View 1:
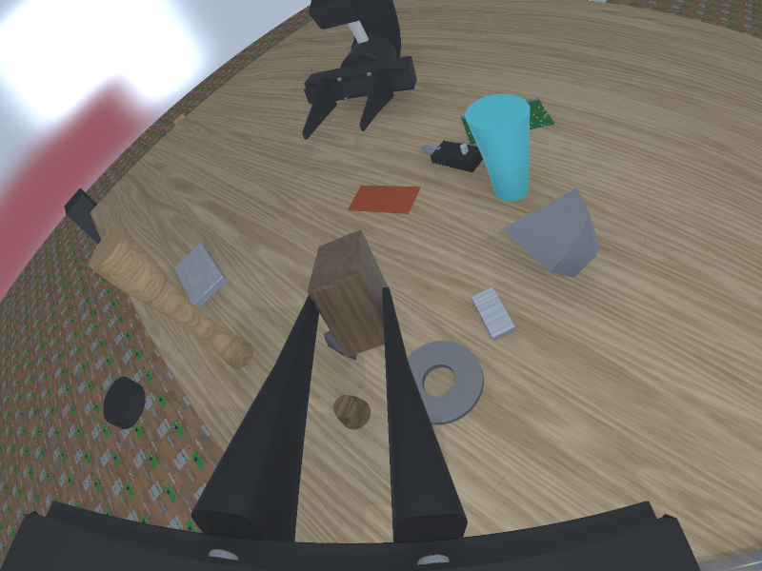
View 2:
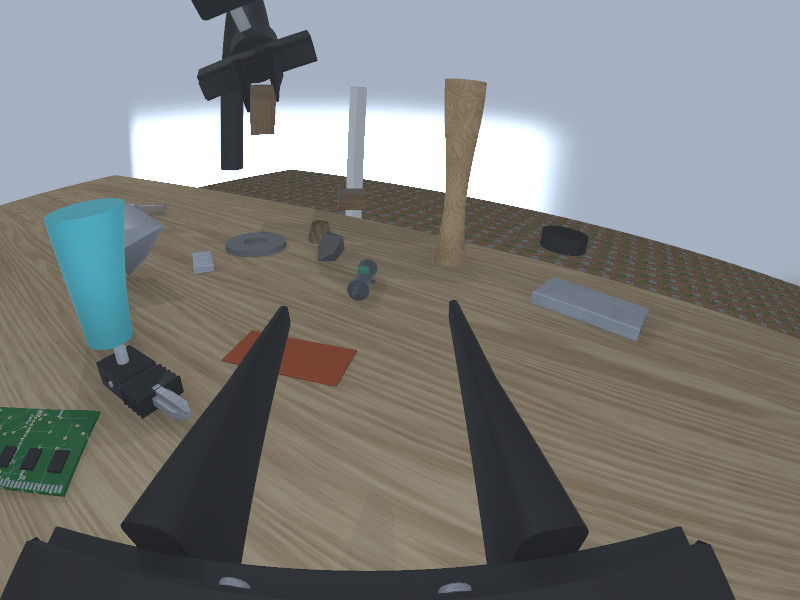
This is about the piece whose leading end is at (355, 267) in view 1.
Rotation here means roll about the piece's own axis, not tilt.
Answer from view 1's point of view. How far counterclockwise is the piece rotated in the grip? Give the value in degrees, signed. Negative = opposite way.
21
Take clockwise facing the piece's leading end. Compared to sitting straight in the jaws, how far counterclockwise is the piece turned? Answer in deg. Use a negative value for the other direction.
-21
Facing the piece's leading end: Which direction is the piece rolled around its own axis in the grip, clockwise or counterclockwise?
Clockwise
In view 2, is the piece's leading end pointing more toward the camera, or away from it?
Toward
